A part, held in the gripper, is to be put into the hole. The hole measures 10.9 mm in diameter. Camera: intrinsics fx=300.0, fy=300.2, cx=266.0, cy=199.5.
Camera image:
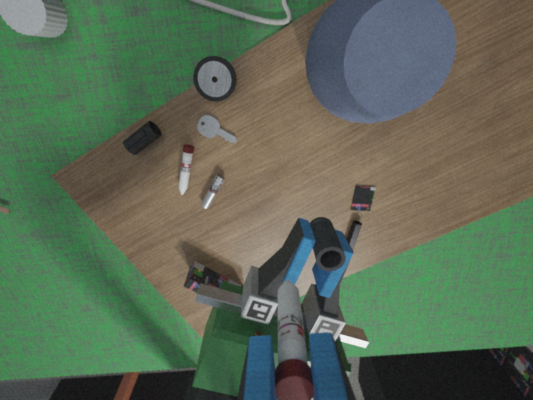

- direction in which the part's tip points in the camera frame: [0.03, -0.30, 0.95]
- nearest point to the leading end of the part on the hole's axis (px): (335, 272)
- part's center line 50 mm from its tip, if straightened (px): (298, 382)
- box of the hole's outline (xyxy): [320, 250, 341, 267]
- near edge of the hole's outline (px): (329, 250)
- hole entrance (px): (330, 259)
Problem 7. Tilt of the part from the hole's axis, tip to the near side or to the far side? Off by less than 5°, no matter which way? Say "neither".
far side
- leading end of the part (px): (287, 281)
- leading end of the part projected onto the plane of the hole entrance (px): (286, 268)
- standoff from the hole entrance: 10.4 mm
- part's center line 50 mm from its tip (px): (293, 367)
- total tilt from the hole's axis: 8°
